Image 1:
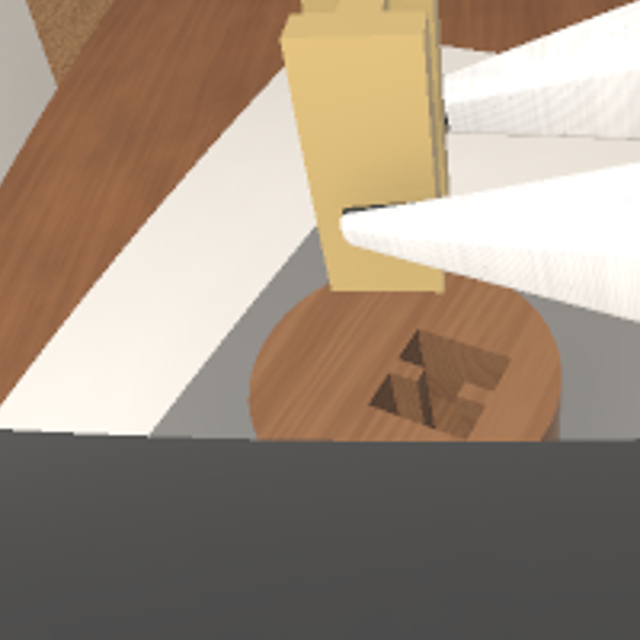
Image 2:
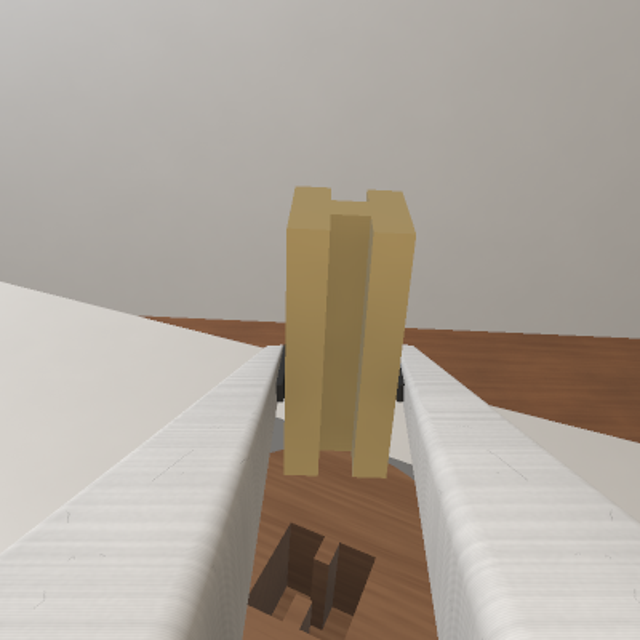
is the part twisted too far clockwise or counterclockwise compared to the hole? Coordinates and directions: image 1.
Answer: counterclockwise
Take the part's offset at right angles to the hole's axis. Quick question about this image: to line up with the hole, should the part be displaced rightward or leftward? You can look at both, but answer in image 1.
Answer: It should be displaced rightward.
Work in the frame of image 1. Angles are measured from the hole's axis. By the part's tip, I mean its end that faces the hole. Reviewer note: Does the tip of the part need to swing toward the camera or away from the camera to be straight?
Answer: The tip needs to swing 2° toward the camera.
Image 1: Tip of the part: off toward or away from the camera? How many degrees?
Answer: Away, 2°
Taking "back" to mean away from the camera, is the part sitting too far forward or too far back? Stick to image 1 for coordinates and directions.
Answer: too far back
